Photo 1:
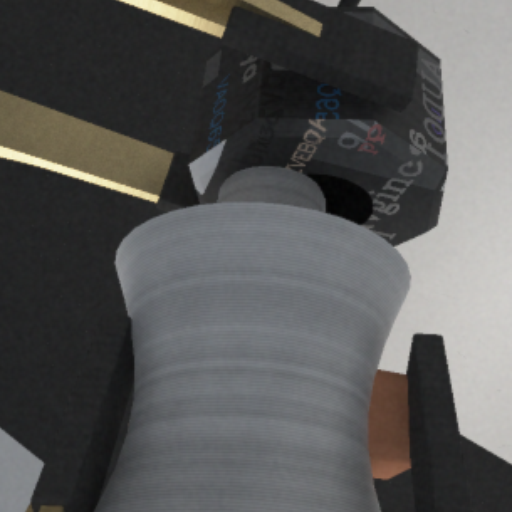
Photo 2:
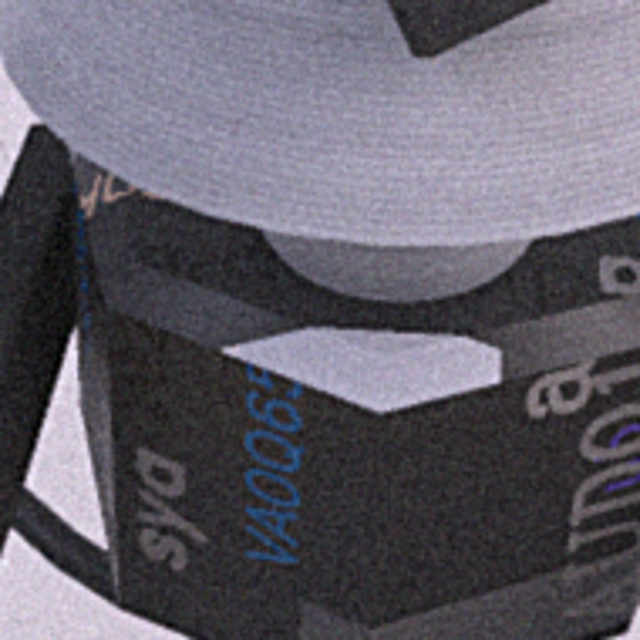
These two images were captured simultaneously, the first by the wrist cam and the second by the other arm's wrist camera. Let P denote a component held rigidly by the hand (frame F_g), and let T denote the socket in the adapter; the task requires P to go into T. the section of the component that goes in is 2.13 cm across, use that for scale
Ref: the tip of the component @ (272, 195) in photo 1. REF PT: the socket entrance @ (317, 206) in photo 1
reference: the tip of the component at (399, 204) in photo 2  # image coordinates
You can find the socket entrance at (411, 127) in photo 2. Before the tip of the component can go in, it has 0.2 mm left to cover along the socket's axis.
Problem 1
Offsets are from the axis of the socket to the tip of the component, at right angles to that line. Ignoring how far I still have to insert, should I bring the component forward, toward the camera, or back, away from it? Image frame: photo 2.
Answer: I should bring it back.

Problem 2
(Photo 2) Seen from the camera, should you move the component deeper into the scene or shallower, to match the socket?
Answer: Deeper

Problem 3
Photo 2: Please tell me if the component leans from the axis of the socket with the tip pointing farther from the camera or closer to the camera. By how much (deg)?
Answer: 0°

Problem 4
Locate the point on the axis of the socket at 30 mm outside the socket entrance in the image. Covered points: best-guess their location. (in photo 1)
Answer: (309, 345)

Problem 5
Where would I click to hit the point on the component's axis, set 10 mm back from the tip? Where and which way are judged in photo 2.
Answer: (405, 91)

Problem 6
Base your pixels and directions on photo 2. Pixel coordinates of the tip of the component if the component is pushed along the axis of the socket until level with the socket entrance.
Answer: (399, 206)

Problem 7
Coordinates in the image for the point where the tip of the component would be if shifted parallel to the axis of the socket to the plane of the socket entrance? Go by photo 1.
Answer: (272, 194)

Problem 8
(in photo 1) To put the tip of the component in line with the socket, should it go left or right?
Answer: Right

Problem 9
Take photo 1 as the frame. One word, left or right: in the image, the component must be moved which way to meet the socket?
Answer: right
